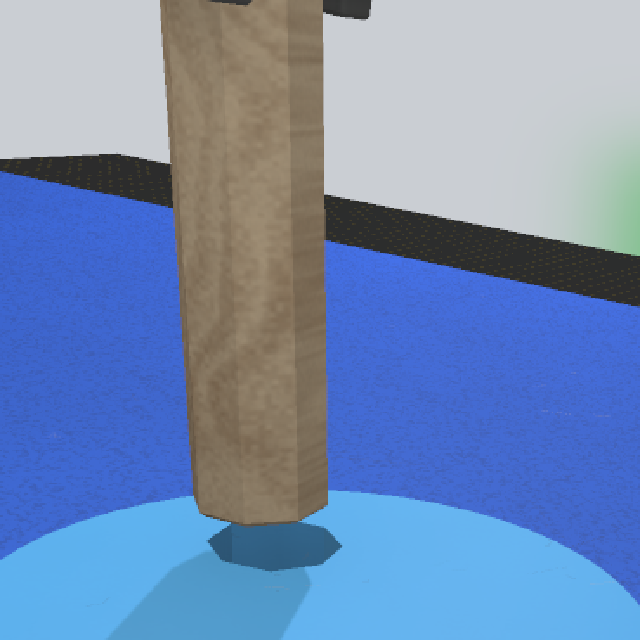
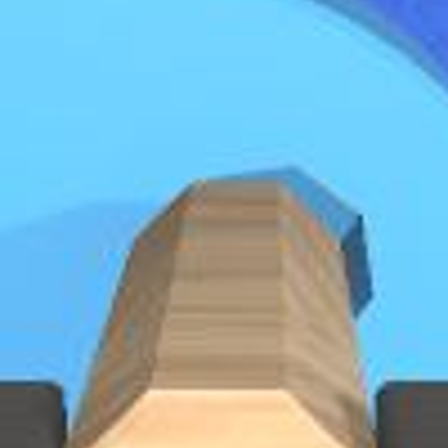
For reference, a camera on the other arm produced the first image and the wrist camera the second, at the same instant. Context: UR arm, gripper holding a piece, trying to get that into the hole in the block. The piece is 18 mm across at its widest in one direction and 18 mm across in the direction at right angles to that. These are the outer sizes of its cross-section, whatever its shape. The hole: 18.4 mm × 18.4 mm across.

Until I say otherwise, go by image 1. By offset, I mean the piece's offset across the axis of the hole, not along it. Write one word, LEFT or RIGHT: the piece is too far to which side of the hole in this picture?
LEFT
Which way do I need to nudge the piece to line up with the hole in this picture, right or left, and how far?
Right, 2 mm
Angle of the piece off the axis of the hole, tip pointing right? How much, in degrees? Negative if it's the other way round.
1
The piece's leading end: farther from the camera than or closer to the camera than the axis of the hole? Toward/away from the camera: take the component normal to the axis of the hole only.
closer
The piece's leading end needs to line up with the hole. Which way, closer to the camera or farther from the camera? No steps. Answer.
farther
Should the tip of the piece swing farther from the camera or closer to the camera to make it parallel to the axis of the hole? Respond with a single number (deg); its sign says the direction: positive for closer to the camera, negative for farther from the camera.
-1
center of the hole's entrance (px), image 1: [275, 543]
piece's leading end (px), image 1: [260, 503]
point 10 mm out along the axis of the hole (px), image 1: [274, 480]
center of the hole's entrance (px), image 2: [267, 270]
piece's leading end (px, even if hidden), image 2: [236, 281]
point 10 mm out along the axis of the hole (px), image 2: [268, 295]
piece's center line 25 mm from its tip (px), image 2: [231, 344]
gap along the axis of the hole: 7 mm
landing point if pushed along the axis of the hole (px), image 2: [236, 264]
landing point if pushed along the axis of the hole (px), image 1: [261, 548]
